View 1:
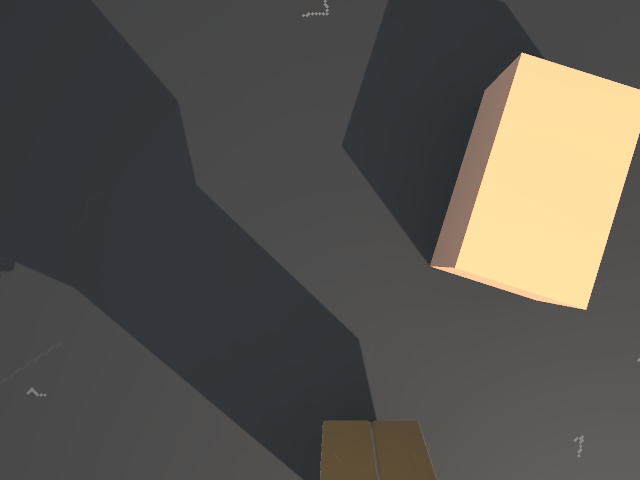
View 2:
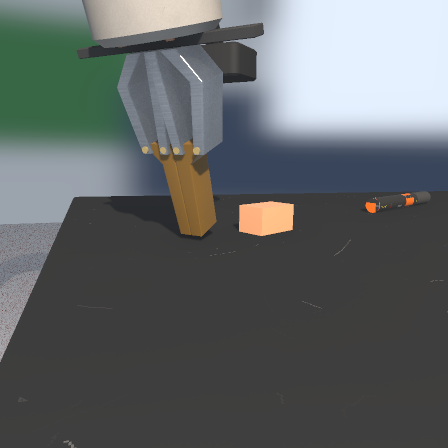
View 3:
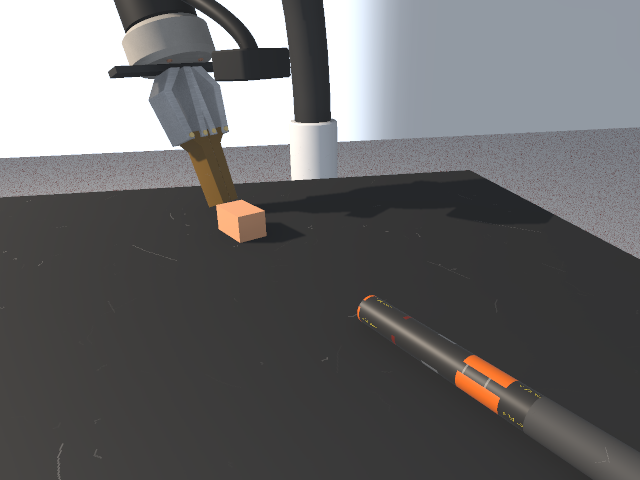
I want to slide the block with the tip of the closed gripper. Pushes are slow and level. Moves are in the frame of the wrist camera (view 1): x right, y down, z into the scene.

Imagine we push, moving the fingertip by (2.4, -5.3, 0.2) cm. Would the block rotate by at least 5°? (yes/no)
yes
